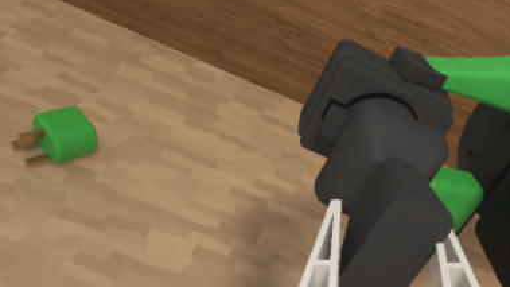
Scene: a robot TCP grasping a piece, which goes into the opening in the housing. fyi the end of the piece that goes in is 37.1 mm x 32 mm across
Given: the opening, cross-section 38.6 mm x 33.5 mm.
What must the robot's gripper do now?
It's lined up and straight, so guide it straight in.
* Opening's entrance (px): [376, 132]
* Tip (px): [376, 134]
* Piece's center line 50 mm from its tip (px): [385, 214]
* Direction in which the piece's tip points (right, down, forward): [-0.03, -0.50, 0.86]
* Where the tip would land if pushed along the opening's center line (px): [376, 132]
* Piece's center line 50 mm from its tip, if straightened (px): [384, 215]
